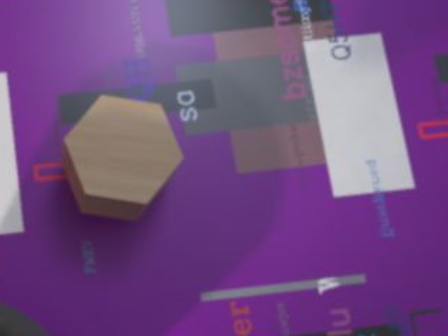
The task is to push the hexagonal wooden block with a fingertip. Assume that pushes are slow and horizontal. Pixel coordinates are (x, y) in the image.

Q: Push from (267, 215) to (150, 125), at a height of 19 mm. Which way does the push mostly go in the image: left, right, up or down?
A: left

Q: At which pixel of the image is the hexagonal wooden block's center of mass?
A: (119, 160)

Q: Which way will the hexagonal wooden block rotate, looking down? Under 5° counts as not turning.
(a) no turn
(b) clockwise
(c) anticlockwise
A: c
